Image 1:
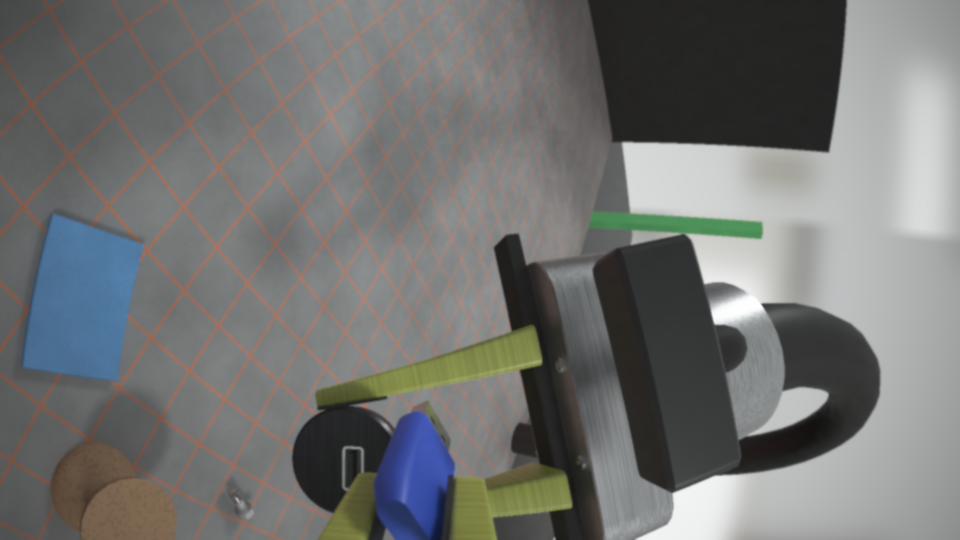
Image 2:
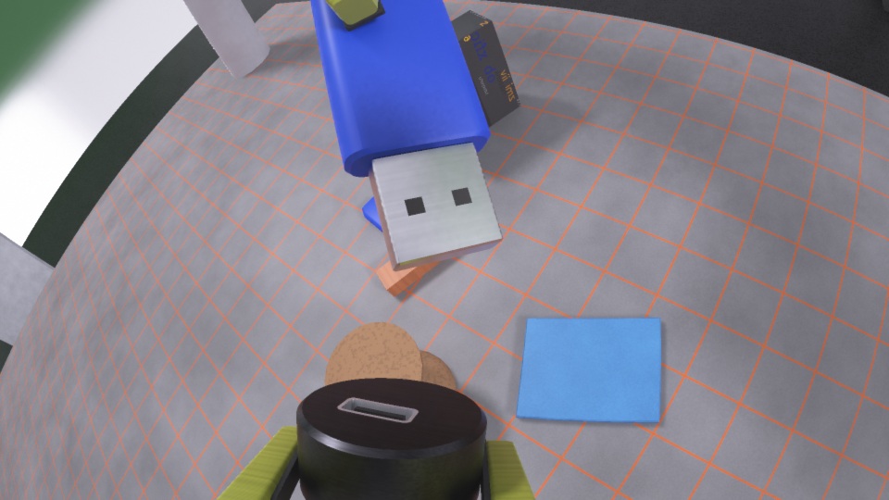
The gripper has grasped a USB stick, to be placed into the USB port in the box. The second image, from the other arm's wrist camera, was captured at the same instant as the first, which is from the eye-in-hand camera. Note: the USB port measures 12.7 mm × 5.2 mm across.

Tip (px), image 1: (431,423)
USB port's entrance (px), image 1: (352,468)
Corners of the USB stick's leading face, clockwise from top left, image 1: (412,406), (428,399), (451,439), (435,446)
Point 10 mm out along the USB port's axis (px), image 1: (348,473)
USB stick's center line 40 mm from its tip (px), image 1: (410,514)
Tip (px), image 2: (448,256)
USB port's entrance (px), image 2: (377,409)
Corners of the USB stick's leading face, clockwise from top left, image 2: (397,265), (504,239), (491,248), (392,272)
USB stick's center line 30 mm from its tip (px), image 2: (385,34)
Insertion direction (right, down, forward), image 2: [-0.07, 1.00, 0.05]
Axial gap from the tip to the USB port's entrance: 30 mm
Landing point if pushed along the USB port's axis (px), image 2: (431,496)
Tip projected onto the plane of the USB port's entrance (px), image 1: (429,419)
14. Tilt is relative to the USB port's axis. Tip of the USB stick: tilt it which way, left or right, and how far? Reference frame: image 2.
18° to the left
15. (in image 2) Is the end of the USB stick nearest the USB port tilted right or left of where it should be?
right
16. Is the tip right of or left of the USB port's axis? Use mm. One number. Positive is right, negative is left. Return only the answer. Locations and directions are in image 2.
+8
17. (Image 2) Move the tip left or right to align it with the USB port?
Left
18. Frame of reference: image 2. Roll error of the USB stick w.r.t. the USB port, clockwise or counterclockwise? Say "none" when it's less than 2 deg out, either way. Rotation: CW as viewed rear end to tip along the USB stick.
Counterclockwise
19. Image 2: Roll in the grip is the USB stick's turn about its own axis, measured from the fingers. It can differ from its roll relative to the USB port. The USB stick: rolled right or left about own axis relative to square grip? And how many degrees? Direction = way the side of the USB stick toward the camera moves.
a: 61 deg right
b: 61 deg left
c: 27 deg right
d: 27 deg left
c
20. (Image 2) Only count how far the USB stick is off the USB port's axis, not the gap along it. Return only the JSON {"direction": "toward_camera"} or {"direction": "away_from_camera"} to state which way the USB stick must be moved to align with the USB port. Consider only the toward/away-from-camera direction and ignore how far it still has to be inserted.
{"direction": "away_from_camera"}
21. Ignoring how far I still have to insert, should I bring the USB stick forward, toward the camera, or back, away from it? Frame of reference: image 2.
I should bring it back.
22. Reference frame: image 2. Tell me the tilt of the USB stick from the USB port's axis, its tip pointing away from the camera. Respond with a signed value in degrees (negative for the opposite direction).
-13
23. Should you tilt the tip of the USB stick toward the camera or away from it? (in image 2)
away
